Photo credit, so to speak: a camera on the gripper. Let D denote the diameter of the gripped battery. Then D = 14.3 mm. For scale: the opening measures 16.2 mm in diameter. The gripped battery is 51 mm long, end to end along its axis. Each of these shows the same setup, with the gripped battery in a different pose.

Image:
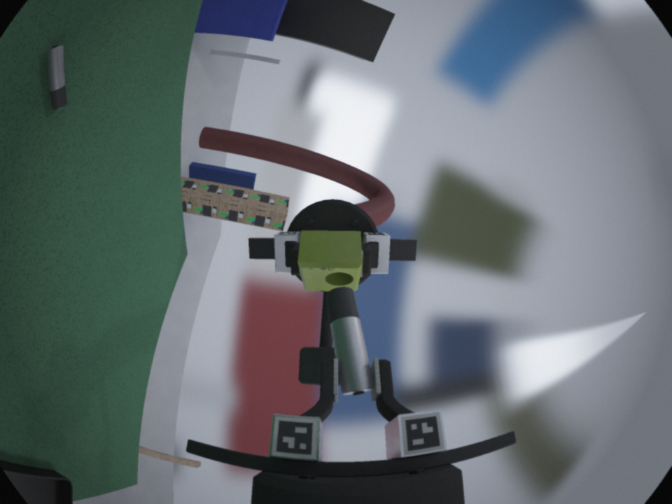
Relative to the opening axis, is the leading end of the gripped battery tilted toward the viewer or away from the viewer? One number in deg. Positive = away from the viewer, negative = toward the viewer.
4
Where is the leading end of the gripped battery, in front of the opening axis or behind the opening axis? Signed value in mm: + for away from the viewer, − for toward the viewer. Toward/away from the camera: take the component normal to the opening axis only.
-8.0
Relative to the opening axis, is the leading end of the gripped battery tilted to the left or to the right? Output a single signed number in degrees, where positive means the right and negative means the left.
-9
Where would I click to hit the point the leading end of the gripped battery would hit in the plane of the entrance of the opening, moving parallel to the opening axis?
[339, 272]
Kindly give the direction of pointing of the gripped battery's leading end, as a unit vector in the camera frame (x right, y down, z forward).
[-0.15, -0.78, 0.61]

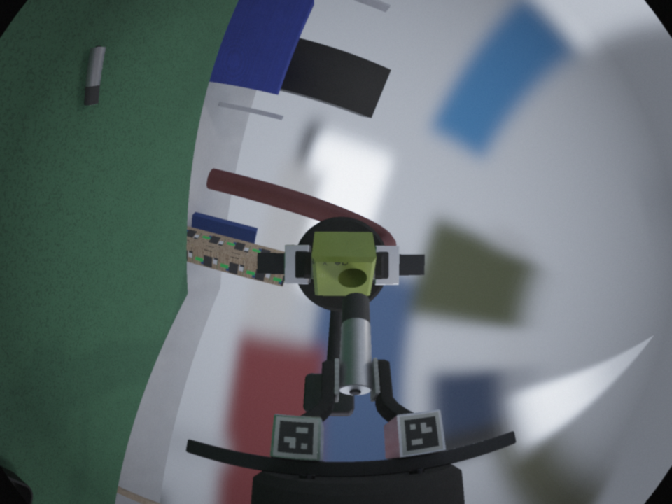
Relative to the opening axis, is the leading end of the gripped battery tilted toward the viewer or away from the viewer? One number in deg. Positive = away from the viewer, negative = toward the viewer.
3
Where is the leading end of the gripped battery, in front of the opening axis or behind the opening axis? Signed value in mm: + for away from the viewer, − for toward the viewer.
5.3
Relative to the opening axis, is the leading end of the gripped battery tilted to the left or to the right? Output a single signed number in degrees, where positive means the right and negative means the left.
2
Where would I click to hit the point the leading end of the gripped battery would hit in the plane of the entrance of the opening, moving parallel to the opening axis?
[355, 284]
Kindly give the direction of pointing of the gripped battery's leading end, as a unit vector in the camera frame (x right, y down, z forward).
[0.05, -0.64, 0.77]

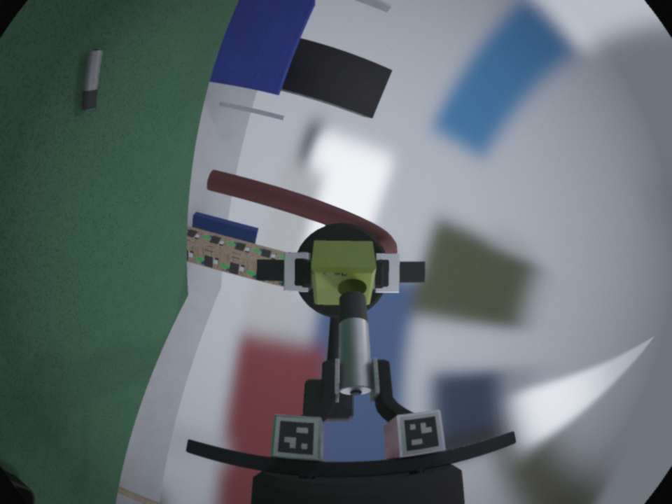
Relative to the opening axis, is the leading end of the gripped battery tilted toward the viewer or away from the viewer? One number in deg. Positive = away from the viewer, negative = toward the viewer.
0
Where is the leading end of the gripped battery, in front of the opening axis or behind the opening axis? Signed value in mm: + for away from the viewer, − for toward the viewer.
0.5
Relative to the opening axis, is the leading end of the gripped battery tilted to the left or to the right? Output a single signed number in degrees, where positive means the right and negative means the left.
0
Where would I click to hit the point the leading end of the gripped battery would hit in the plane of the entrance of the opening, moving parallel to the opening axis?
[352, 289]
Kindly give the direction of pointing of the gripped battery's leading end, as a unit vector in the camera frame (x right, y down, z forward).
[0.01, -0.67, 0.74]

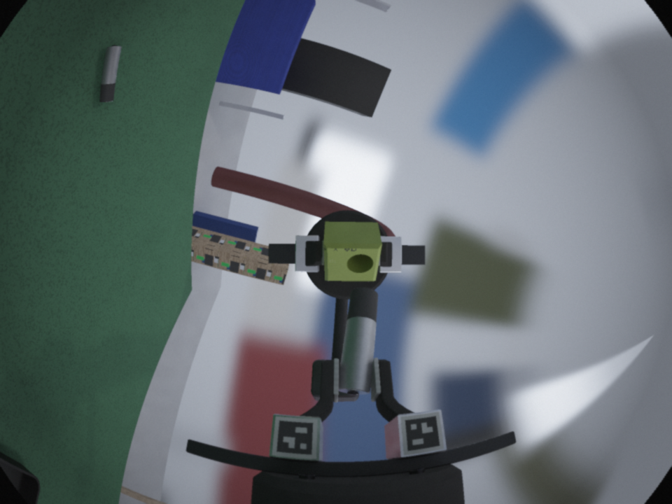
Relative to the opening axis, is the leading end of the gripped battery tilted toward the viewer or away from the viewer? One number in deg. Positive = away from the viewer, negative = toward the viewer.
-6
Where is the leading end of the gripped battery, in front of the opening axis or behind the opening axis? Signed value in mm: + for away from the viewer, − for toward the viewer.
-5.0
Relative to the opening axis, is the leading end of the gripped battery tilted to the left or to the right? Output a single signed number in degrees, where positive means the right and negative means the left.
9
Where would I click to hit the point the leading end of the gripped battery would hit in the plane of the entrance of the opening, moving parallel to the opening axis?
[361, 257]
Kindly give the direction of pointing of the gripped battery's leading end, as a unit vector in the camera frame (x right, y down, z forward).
[0.15, -0.76, 0.64]

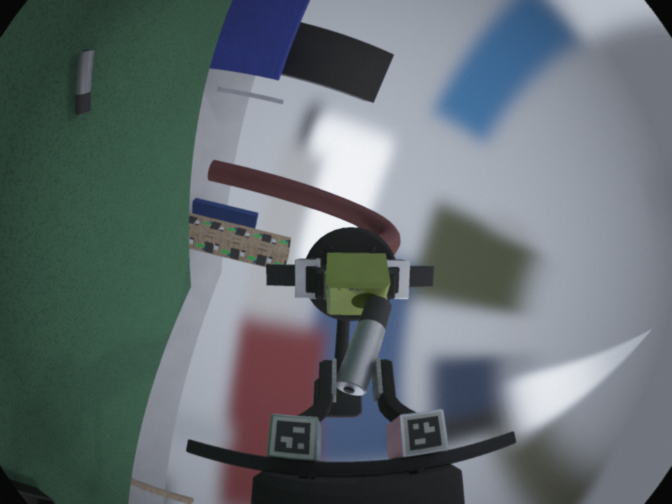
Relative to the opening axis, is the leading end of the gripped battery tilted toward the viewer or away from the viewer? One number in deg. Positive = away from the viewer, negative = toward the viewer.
11
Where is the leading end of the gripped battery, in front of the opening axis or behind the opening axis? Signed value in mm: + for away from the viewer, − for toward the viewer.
-2.4
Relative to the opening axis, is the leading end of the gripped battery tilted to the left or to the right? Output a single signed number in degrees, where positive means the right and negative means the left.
18
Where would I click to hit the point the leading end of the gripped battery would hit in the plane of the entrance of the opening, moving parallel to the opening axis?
[378, 297]
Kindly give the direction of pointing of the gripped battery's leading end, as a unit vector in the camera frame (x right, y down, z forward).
[0.35, -0.58, 0.74]

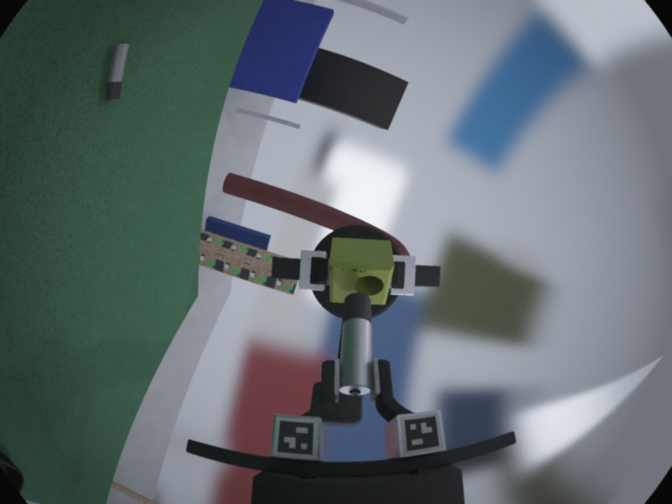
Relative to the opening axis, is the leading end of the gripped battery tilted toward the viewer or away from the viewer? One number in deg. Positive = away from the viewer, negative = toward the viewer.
0
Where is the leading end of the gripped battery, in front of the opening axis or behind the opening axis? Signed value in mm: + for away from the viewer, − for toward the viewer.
3.7
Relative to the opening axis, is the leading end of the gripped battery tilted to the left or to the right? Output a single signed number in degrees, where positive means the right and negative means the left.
0
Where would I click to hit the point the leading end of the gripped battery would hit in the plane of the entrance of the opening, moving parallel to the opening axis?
[357, 290]
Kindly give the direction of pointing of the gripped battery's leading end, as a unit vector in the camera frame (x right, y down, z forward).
[0.07, -0.64, 0.77]

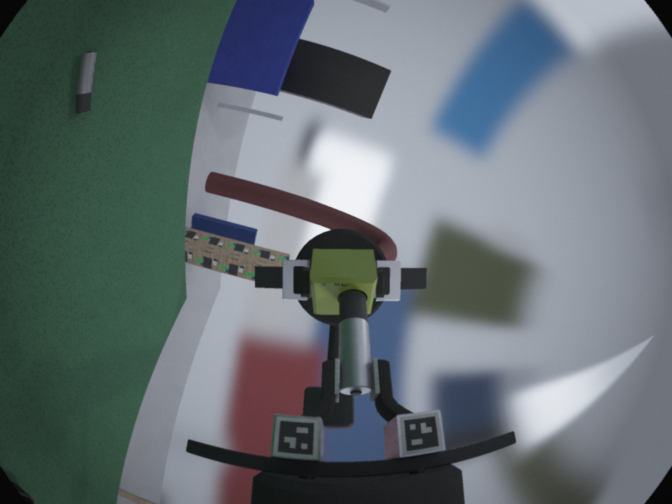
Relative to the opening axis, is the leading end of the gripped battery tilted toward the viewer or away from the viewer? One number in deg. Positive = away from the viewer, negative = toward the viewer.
0
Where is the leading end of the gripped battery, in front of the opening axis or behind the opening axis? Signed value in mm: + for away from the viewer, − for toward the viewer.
0.0
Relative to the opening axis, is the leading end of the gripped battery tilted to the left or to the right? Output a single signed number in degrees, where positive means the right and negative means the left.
0
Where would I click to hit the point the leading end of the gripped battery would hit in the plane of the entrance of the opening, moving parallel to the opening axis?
[352, 298]
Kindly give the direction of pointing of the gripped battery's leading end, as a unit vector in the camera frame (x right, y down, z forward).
[0.01, -0.67, 0.74]
